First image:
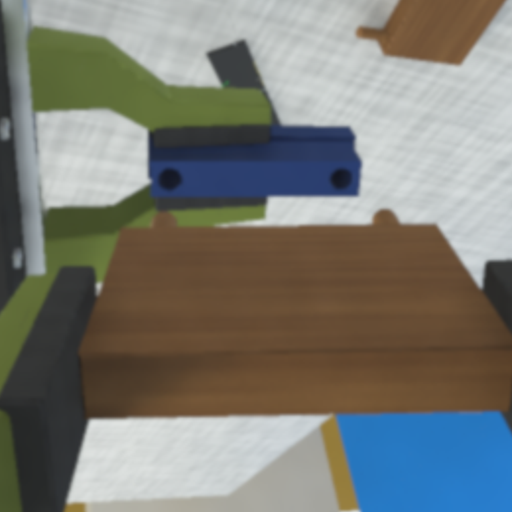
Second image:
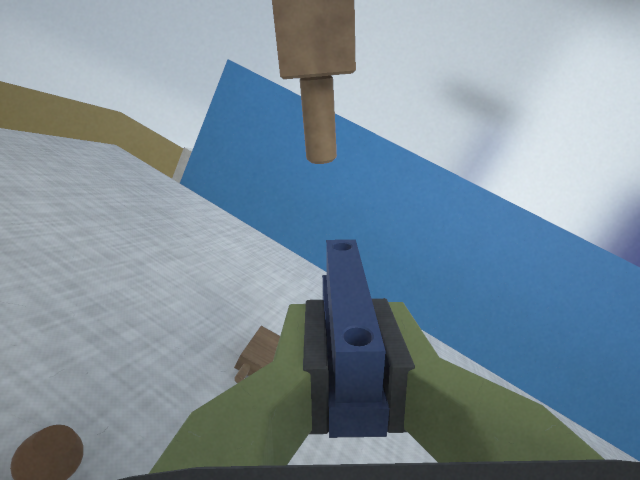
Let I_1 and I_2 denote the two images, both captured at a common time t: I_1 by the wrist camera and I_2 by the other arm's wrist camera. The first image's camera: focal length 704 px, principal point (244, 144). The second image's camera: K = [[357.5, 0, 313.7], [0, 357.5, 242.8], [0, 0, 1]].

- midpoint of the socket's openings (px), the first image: (256, 179)
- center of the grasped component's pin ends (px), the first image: (274, 220)
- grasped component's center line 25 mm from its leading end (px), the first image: (283, 280)
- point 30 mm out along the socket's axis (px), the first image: (268, 235)
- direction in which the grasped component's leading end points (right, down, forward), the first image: [-0.02, -0.31, 0.95]
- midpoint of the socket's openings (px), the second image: (348, 281)
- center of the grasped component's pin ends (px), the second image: (315, 134)
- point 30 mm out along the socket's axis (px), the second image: (350, 172)
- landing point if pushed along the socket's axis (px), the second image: (318, 282)
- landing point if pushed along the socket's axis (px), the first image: (257, 150)
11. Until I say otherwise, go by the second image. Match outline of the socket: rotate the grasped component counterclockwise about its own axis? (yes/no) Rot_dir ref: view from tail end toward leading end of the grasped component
no
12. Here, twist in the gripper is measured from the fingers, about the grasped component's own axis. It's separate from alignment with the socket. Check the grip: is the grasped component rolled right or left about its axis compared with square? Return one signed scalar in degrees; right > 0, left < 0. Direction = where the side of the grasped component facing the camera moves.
0
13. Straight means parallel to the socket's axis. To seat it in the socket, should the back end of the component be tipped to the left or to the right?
right
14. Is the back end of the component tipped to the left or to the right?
left
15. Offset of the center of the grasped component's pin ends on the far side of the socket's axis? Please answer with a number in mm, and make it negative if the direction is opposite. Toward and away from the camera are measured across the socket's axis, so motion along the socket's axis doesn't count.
-0.5
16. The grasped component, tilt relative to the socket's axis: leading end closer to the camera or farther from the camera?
farther
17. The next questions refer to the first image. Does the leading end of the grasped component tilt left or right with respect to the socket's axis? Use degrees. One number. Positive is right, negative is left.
2
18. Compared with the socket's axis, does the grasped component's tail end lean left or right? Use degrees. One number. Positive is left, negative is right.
2
